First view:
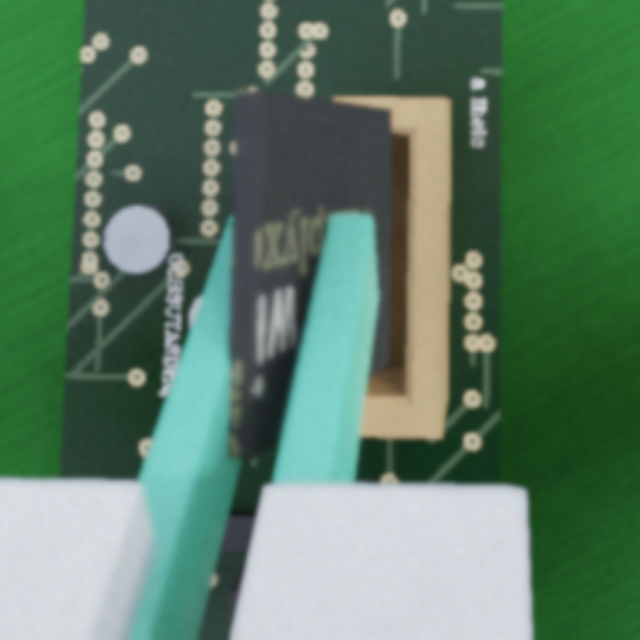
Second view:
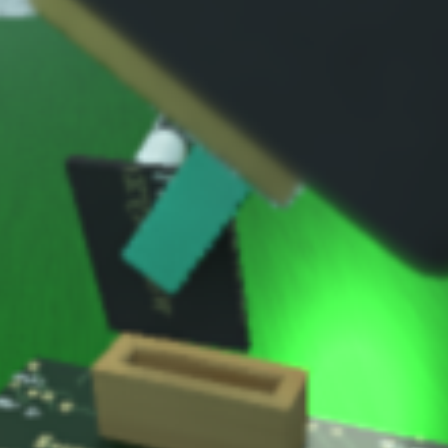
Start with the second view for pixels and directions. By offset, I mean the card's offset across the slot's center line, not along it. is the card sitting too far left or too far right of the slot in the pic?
too far left
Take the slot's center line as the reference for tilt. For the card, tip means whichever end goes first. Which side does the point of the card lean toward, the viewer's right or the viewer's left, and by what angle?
The viewer's right, 6°
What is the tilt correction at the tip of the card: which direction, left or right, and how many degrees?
Left, 6°
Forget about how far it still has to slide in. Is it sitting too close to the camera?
No
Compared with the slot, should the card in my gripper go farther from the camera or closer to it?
It should go closer to the camera.
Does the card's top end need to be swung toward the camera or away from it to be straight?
The top end needs to be swung away from the camera.
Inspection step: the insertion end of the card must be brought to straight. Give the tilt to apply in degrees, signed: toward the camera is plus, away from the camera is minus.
9°
